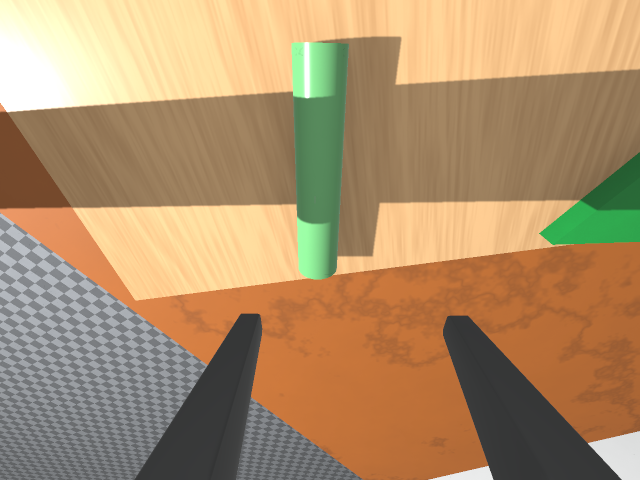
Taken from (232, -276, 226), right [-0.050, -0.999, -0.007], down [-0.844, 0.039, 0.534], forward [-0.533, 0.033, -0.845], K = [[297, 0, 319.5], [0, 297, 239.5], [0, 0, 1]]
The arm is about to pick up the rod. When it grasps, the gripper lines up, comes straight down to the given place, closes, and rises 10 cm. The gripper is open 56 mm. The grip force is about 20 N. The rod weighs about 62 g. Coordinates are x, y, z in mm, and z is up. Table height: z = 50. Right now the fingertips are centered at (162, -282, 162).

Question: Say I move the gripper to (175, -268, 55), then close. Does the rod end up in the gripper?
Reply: Yes.

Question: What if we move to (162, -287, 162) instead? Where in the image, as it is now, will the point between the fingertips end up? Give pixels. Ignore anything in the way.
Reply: (369, 322)

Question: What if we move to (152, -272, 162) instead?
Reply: (322, 345)

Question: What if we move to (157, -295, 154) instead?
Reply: (390, 313)
